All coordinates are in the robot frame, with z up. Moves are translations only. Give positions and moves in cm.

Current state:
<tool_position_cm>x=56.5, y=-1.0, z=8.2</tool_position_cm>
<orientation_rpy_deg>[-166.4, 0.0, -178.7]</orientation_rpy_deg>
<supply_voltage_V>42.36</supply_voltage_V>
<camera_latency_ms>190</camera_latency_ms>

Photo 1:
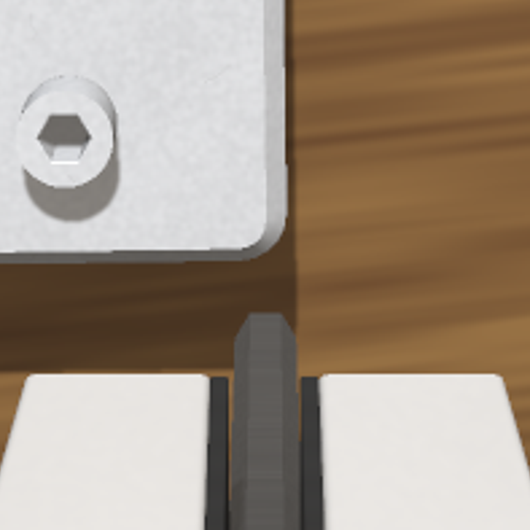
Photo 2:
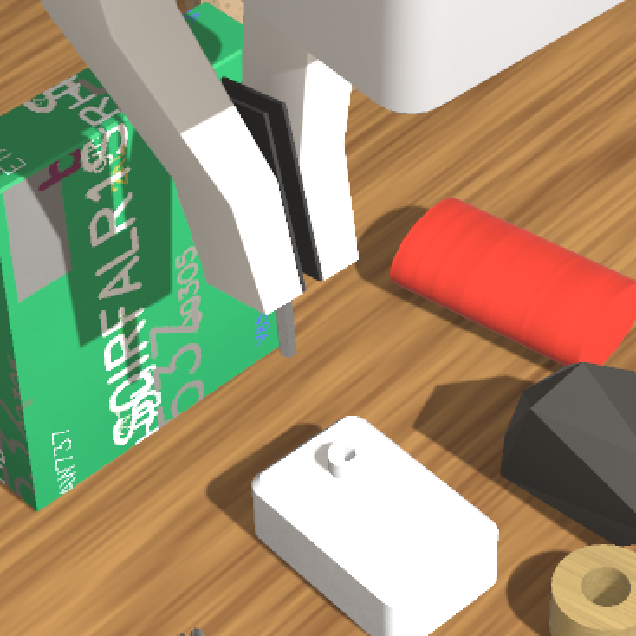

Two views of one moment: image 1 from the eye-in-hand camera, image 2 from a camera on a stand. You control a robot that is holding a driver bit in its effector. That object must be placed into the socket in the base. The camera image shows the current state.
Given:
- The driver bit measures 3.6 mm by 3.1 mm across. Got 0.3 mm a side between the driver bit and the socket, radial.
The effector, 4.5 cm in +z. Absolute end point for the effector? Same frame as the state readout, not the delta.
x=56.5, y=-1.0, z=12.7

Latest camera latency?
190 ms
